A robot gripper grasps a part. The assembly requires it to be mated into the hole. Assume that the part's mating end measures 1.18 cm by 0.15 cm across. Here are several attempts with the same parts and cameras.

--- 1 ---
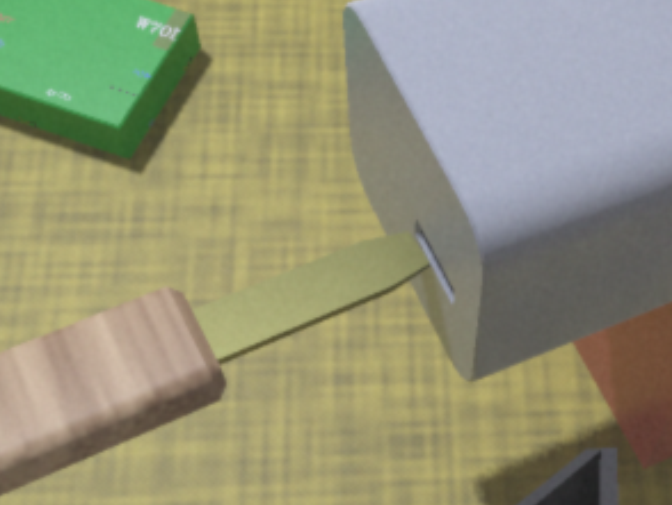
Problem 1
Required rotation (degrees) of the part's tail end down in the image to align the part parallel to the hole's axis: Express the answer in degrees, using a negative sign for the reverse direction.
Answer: -2

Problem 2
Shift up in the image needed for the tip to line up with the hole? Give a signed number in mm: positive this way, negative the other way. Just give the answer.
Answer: -2.9

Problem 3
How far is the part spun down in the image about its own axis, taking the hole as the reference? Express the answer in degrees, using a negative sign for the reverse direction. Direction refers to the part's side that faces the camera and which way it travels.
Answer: -12

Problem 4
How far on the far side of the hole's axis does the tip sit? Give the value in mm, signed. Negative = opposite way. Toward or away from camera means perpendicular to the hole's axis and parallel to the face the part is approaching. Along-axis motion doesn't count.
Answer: 5.3
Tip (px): (419, 248)
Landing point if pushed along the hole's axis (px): (421, 247)

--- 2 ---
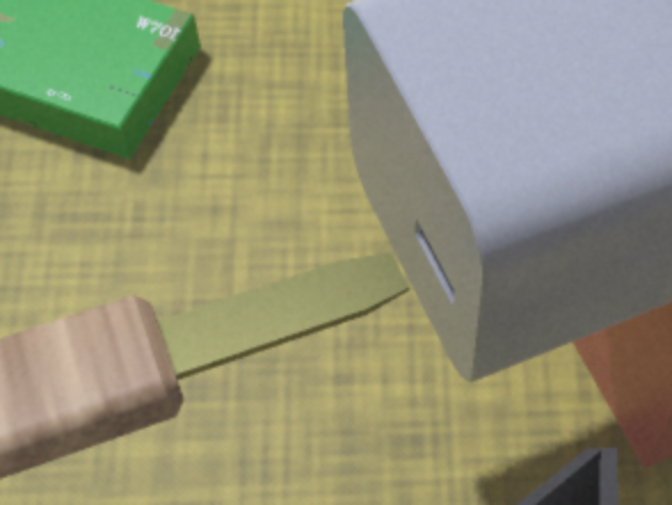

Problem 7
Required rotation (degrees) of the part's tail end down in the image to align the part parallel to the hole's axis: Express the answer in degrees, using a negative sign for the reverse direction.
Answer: 2

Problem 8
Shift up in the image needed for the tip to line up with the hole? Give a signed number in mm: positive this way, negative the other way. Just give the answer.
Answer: -0.3

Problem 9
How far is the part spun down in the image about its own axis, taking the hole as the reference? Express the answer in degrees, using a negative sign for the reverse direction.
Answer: -13

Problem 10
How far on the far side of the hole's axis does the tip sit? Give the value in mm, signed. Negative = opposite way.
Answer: -2.4
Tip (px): (400, 271)
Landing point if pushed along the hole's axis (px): (436, 258)

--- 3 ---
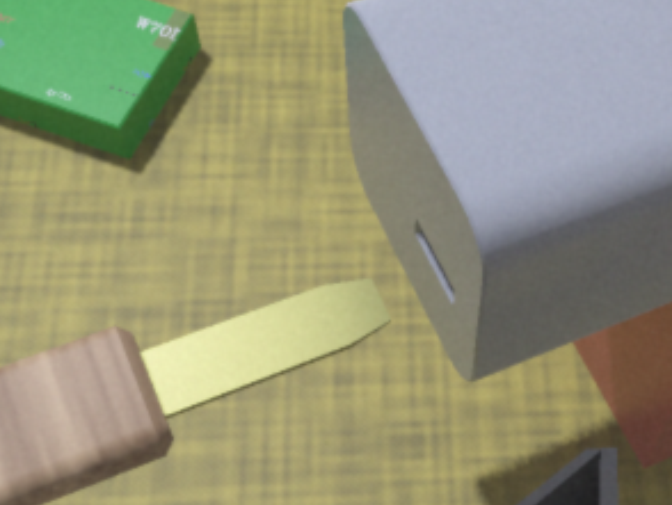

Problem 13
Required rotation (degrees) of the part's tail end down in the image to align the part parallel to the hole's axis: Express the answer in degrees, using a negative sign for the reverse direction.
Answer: 0

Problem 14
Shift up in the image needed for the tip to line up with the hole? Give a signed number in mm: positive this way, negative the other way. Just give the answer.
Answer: 3.0

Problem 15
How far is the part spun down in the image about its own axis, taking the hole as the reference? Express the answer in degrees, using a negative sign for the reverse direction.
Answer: 2

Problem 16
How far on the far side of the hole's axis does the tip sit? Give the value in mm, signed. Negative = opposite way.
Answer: 1.7
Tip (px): (381, 299)
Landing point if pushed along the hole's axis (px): (438, 278)

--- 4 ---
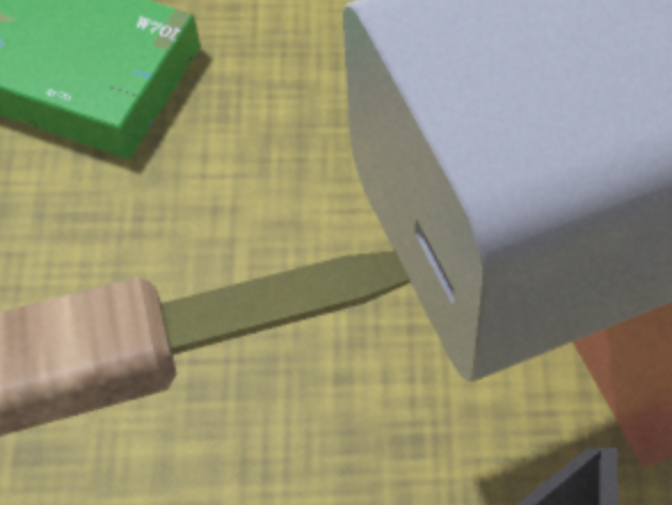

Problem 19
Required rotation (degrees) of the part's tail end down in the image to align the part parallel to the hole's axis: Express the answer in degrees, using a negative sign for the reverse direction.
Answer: 5

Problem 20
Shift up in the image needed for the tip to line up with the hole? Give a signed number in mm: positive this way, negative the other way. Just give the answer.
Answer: -1.0

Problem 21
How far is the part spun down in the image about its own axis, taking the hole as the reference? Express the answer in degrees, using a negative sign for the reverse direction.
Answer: -22

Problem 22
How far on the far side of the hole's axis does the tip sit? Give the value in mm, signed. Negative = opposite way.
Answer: -1.9
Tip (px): (402, 266)
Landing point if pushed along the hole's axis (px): (434, 254)

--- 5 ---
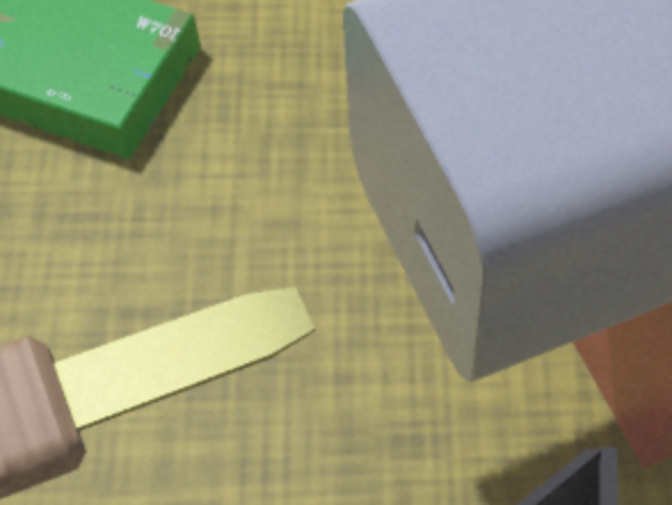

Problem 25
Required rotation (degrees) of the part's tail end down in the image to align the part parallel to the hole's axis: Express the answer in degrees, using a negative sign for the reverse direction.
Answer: 0

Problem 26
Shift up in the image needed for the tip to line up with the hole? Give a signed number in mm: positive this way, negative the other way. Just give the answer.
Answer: 0.0

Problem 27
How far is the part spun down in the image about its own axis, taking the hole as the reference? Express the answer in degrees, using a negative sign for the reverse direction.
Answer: 0

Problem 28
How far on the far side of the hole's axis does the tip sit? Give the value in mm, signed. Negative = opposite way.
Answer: 0.0
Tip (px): (305, 308)
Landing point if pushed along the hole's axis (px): (434, 261)

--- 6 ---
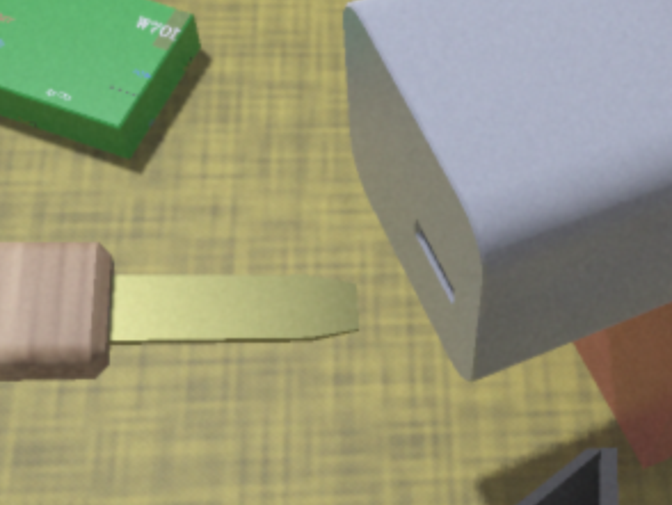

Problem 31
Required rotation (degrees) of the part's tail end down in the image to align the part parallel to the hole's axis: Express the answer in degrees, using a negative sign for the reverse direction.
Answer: 20

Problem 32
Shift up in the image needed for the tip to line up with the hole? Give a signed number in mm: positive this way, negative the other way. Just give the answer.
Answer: 2.8

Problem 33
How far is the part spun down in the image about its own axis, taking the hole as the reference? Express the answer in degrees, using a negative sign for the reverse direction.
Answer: 1

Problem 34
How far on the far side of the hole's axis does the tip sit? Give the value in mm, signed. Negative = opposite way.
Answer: 0.2
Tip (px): (357, 307)
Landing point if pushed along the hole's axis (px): (439, 276)

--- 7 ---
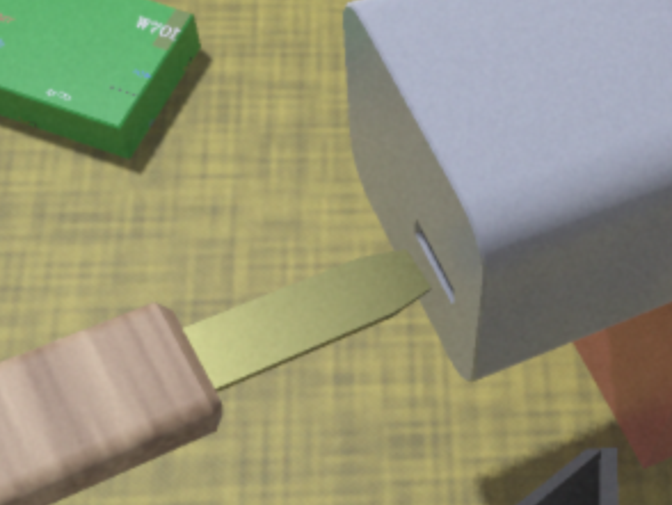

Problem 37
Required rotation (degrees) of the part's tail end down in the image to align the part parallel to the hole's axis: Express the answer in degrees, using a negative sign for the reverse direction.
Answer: -2

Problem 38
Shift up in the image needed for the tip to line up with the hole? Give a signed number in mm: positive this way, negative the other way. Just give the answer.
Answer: 0.4

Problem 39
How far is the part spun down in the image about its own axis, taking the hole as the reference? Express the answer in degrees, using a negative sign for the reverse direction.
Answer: 0

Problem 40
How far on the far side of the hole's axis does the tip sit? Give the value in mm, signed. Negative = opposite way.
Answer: -1.5
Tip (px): (418, 269)
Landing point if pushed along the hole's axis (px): (436, 262)

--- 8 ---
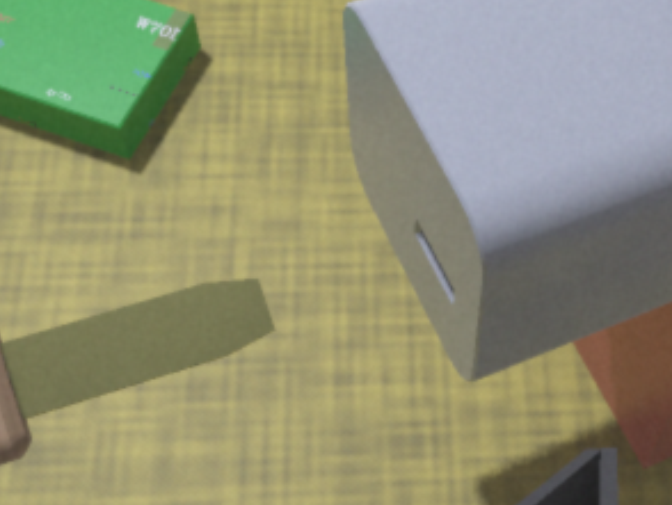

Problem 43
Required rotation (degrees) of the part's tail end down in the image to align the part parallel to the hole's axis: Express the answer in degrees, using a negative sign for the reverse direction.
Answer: 3

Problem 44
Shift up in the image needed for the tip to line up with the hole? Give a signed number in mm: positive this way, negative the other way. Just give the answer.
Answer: -2.8

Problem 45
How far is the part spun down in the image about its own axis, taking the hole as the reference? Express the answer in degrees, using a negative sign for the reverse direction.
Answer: 21

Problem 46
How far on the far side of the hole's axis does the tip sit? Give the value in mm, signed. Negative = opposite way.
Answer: -5.2
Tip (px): (266, 304)
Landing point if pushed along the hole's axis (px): (435, 242)
